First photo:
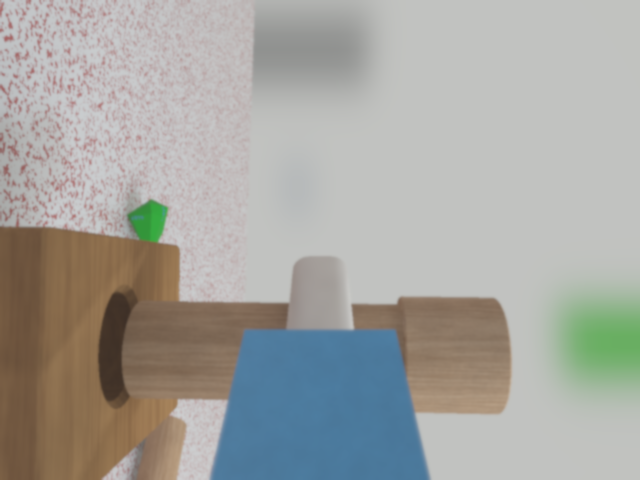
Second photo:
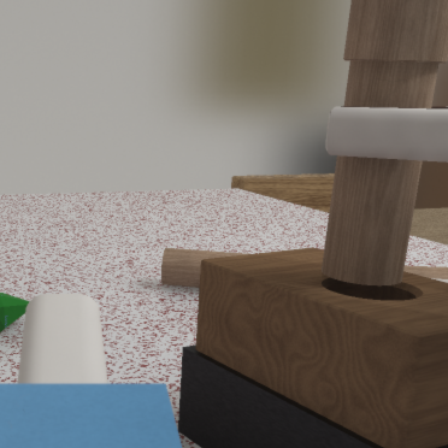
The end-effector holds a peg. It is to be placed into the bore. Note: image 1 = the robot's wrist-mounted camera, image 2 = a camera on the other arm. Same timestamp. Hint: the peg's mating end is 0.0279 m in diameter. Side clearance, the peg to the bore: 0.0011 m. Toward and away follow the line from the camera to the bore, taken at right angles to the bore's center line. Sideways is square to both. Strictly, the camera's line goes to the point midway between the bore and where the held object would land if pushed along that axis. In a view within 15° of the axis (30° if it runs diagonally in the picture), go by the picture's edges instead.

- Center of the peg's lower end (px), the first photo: [140, 348]
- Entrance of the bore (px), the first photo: [122, 345]
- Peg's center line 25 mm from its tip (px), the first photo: [225, 350]
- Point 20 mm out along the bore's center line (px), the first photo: [193, 345]
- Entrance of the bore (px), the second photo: [371, 287]
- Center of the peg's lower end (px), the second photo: [360, 274]
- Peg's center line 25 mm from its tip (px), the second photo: [371, 207]
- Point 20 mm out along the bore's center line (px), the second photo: [377, 232]
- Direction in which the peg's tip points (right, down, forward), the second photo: [-0.04, 0.96, 0.29]
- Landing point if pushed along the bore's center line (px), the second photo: [360, 282]
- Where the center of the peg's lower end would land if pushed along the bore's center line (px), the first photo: [130, 348]

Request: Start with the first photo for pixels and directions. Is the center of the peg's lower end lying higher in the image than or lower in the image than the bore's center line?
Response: Lower

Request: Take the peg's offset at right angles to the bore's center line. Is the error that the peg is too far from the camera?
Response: Yes

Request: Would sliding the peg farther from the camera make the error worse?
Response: Yes

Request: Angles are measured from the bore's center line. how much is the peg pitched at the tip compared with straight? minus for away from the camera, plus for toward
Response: -1.9°

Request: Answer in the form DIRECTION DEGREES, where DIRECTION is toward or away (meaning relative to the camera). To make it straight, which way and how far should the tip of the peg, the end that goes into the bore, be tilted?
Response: toward 1.9

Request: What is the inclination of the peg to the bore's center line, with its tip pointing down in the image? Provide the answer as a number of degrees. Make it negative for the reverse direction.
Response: -0.8

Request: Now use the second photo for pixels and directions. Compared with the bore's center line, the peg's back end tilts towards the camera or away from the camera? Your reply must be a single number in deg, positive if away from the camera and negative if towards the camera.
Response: -0.9

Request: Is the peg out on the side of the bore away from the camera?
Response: Yes
